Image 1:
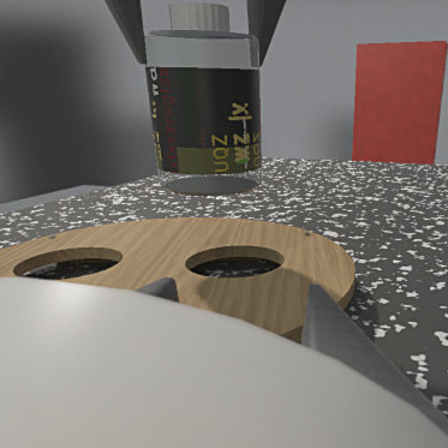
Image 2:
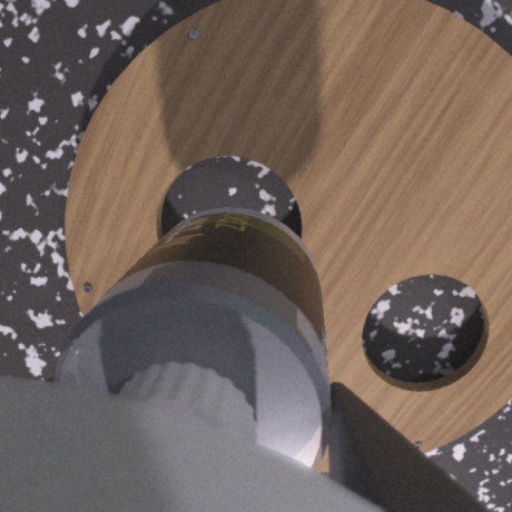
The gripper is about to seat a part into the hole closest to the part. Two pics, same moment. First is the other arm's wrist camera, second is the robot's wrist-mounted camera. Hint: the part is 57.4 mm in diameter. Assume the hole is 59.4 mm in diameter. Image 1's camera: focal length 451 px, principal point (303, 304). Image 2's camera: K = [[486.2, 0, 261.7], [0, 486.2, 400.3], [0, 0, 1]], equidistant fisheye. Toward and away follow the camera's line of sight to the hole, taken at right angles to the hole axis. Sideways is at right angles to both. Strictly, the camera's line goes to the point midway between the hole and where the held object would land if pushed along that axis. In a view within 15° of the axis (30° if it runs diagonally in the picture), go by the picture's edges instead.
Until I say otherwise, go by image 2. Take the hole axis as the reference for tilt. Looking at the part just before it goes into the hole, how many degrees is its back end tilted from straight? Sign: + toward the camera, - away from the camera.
+2.1°

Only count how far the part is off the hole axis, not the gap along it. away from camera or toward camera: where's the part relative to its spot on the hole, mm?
away from camera, 5.9 mm

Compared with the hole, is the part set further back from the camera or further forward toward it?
Further back

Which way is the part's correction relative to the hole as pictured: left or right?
Left

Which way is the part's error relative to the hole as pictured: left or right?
Right

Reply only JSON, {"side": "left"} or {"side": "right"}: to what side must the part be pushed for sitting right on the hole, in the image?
{"side": "left"}
